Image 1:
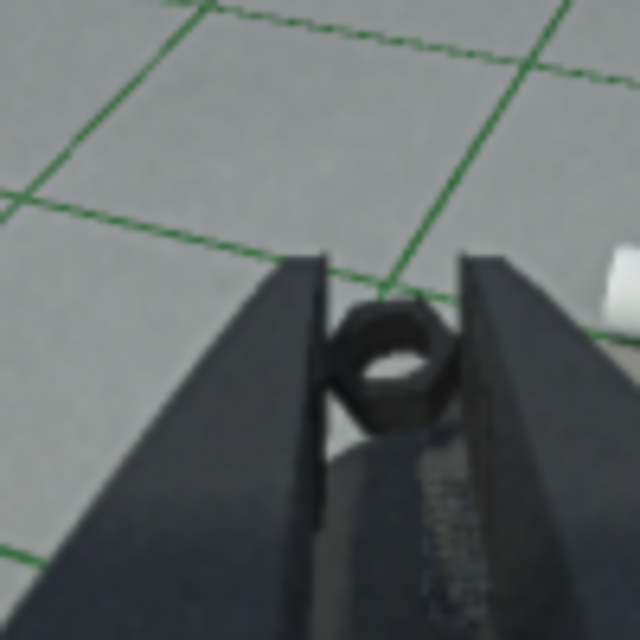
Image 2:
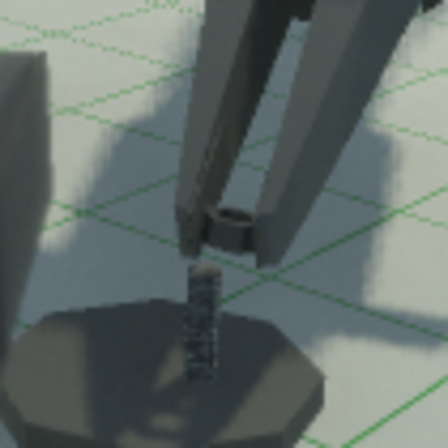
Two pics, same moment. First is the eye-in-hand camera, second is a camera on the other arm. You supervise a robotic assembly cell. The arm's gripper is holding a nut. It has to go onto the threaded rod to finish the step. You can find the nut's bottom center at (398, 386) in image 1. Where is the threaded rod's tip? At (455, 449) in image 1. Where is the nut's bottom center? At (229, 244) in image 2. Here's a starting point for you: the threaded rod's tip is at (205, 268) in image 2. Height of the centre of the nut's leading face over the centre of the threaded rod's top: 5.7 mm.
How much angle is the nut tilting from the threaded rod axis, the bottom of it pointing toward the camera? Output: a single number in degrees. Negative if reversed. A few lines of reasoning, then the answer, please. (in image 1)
If it were straight, the nut would be seen about 46° from end-on
It's seen about 40° from end-on
Its rear end leans 46 - 40 = 6° toward the camera, so its bottom points away from the camera
Final answer: -6

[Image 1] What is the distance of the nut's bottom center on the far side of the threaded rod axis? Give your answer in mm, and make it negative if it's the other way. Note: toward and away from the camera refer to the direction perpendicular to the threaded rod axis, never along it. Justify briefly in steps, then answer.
Image 1: bottom at (398, 386), threaded rod at (455, 449)
Image 2: bottom at (229, 244), threaded rod at (205, 268)
Let g be the gap along the axis, d the offset away from image 1's camera, and s the offset to the right in image 1
s ≈ -4.4 mm
In image 1 it looks 5.0 mm out along the axis: 0.69 g + 0.72 d + 0.02 s = 5.0
In image 2 it looks 4.3 mm out along the axis: 0.92 g - 0.39 d + 0.09 s = 4.3
Solving: g = 5.8 mm, d = 1.5 mm
Final answer: +1.5
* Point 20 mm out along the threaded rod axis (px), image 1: (452, 257)
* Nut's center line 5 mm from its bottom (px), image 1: (388, 346)
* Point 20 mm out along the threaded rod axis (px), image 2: (211, 158)
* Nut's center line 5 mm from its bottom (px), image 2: (235, 216)
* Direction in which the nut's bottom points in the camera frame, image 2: [-0.20, 0.96, 0.21]
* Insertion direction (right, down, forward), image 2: [-0.06, 0.95, 0.31]
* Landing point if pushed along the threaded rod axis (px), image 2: (227, 275)
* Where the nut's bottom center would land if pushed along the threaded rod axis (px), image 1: (401, 437)

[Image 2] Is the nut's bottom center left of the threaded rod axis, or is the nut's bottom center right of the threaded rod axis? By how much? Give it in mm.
Right, 3.9 mm

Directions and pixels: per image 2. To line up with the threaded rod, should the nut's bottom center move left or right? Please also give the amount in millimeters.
Left, 3.9 mm
